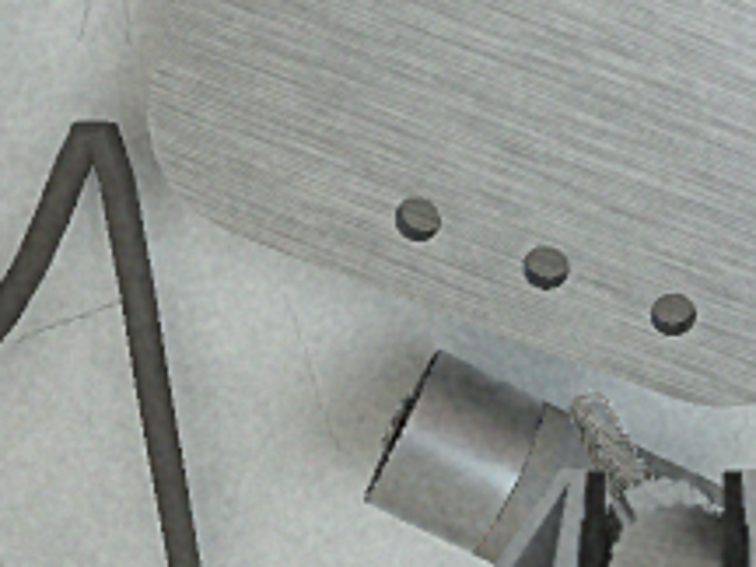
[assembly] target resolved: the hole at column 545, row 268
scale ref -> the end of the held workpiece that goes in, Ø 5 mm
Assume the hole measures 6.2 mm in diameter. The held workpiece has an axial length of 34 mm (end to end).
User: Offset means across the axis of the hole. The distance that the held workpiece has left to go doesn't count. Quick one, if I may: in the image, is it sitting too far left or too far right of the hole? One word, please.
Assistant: right
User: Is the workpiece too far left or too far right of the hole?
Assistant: right
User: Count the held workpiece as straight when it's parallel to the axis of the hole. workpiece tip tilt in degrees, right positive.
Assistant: -16
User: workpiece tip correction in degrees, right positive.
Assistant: 16
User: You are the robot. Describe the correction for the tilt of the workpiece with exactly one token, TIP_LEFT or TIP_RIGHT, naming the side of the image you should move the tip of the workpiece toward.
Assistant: TIP_RIGHT
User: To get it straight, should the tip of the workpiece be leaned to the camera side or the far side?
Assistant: Lean it 4° to the camera side.
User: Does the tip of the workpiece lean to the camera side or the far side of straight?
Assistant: It leans to the far side, by 4°.
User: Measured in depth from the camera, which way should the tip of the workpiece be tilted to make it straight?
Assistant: Toward the camera
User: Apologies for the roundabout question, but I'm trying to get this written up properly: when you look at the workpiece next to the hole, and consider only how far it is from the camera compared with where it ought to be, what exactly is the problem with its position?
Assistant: It's too far from the camera
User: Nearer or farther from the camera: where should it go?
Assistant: nearer
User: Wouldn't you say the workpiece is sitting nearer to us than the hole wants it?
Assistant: No
